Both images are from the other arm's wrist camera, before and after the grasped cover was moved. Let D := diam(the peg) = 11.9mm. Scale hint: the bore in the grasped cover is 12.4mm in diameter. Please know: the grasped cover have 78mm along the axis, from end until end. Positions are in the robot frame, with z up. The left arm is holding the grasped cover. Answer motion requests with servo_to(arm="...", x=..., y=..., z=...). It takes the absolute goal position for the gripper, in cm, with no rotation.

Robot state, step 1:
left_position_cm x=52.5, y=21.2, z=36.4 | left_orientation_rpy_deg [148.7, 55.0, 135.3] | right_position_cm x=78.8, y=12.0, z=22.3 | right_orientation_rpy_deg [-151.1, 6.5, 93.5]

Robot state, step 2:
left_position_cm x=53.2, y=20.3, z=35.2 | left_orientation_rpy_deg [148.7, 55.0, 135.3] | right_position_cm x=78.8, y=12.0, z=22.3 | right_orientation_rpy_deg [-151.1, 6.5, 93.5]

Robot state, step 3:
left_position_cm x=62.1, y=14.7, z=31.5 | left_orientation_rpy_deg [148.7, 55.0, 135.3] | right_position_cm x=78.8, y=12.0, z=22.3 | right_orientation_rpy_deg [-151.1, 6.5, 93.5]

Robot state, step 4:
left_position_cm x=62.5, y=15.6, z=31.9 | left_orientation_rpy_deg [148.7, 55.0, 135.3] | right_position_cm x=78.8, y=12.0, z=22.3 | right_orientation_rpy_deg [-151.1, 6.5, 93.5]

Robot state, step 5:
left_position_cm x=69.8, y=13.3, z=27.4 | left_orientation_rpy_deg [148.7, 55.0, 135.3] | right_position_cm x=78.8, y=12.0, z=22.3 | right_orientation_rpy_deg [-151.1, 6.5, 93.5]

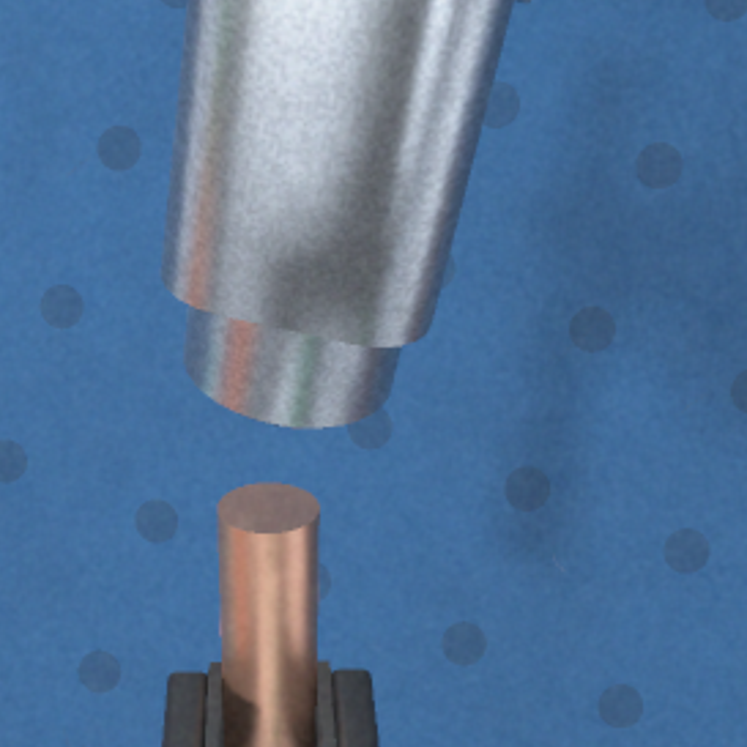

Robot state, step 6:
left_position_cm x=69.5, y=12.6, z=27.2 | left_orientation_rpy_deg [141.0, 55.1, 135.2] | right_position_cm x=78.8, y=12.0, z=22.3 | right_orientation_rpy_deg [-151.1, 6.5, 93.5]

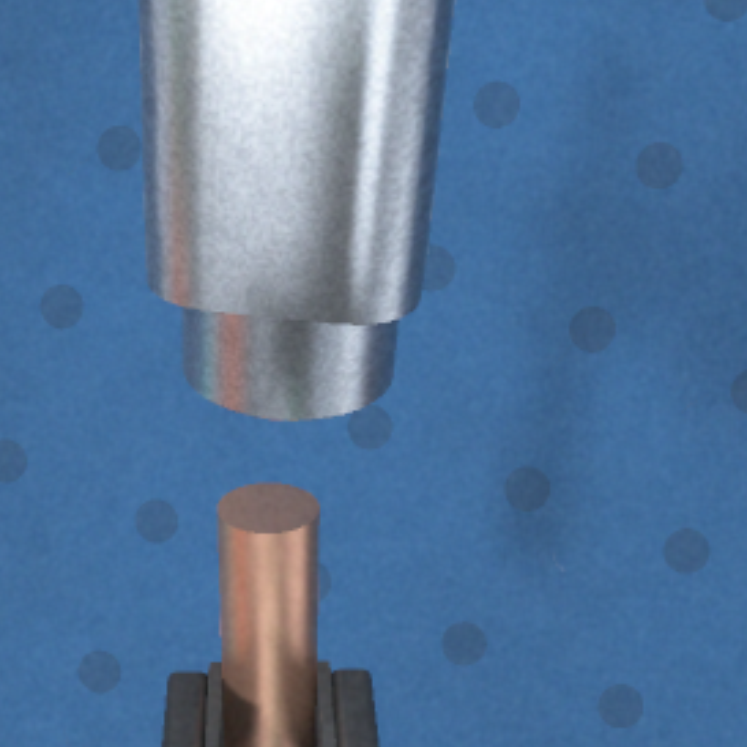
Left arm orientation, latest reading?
[141.0, 55.1, 135.2]
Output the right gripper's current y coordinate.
12.0
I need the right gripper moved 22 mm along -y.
servo_to(arm="right", x=78.8, y=9.8, z=22.3)
